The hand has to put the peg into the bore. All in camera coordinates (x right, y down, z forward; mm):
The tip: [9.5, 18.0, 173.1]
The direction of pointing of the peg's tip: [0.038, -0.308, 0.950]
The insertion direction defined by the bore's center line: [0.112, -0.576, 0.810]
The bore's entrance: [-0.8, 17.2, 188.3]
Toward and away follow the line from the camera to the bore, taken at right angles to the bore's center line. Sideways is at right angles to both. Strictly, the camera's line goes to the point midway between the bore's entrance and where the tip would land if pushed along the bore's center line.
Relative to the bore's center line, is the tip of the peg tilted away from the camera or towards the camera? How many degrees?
away, 17.7°

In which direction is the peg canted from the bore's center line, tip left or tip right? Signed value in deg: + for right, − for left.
-2.4

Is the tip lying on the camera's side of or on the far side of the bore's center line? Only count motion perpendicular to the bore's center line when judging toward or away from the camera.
camera's side

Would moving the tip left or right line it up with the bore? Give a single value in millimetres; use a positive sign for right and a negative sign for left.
-11
